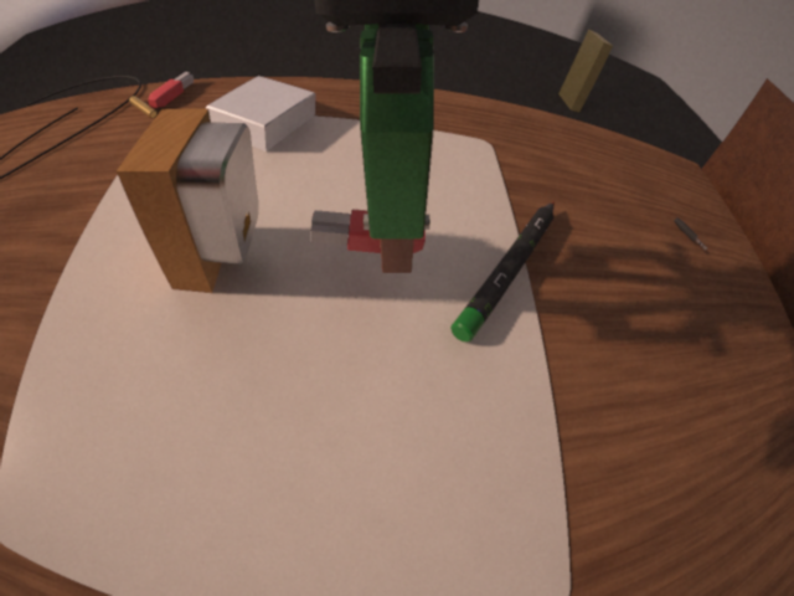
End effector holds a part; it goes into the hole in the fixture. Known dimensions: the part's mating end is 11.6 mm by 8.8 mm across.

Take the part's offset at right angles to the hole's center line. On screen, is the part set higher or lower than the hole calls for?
higher
